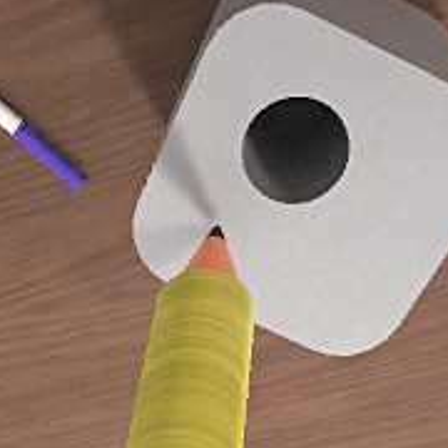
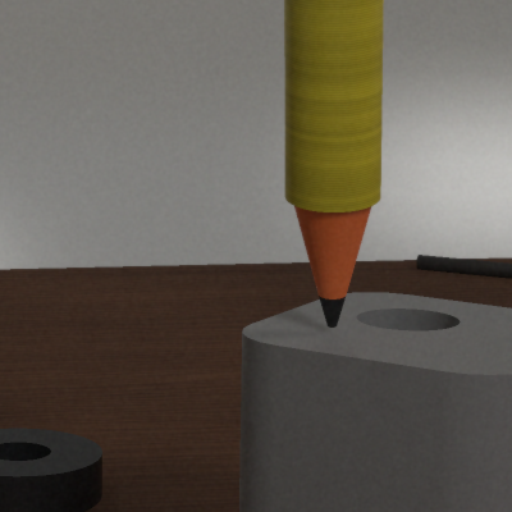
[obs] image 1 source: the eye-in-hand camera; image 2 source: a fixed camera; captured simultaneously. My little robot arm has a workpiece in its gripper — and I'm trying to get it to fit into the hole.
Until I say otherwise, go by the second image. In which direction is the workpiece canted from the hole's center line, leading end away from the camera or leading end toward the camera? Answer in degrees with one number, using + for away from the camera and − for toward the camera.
11
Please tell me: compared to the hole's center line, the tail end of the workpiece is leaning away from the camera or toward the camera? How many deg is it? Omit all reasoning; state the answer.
toward, 11 deg
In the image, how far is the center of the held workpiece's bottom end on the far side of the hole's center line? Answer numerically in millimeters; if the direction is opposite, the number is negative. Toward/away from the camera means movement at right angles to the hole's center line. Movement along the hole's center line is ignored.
-13
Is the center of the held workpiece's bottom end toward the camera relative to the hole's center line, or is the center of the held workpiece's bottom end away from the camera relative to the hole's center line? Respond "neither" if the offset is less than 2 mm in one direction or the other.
toward
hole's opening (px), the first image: x=295, y=151
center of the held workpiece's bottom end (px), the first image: x=217, y=229
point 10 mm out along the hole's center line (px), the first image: x=294, y=171
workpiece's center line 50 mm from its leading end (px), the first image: x=188, y=422
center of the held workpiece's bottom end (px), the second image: x=332, y=325
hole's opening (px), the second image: x=408, y=319
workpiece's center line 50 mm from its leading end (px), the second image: x=333, y=45
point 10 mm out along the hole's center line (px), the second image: x=409, y=264
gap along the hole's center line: 1 mm
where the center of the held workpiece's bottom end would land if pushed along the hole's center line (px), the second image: x=331, y=332
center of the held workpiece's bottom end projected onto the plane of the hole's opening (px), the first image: x=217, y=226
